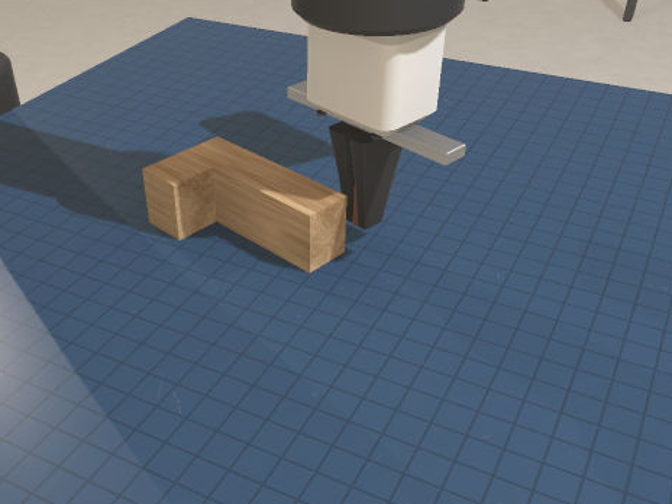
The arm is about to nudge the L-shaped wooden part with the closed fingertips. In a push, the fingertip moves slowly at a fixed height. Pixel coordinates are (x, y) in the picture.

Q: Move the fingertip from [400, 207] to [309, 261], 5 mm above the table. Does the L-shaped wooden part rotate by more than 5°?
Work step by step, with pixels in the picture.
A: In the picture, it goes mostly left.
The center of mass is at [243, 199]. Projected to the push's height, it's at [244, 217].
The push's line passes below the center of mass.
Pushing left, below the center of mass, turns it clockwise.
Answer: Yes
